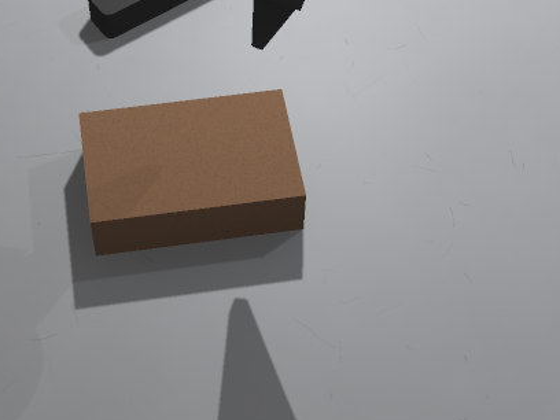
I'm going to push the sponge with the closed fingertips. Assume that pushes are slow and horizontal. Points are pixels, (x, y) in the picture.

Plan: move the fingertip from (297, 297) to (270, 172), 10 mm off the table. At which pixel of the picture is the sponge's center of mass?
(190, 170)

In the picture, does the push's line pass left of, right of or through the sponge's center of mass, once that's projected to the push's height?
Right of it

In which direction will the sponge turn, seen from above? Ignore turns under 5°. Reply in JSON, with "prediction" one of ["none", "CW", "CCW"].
{"prediction": "CCW"}
